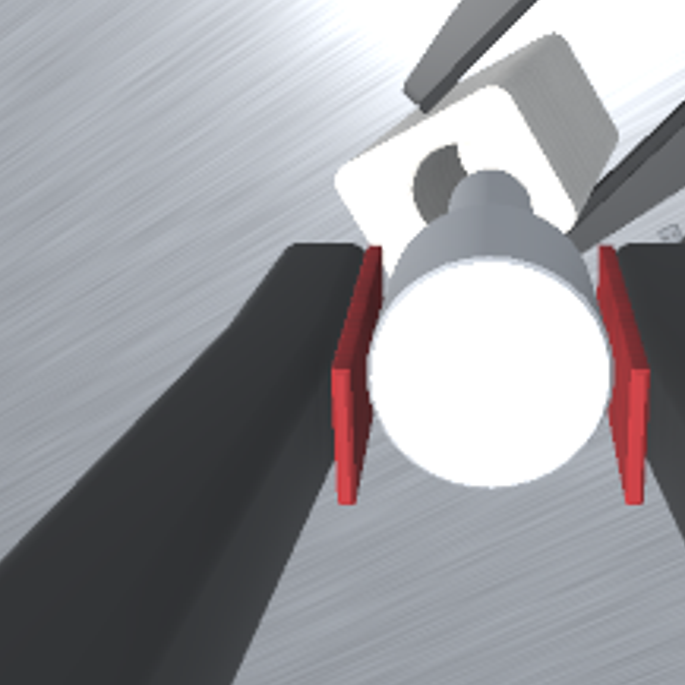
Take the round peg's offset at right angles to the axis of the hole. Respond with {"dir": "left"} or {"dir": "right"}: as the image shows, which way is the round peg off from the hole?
{"dir": "right"}
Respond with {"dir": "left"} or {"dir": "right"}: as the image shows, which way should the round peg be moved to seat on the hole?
{"dir": "left"}
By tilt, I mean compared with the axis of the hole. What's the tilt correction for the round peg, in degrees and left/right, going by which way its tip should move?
14° right
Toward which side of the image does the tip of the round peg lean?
Left
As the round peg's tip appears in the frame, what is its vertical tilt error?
Tip tilted down
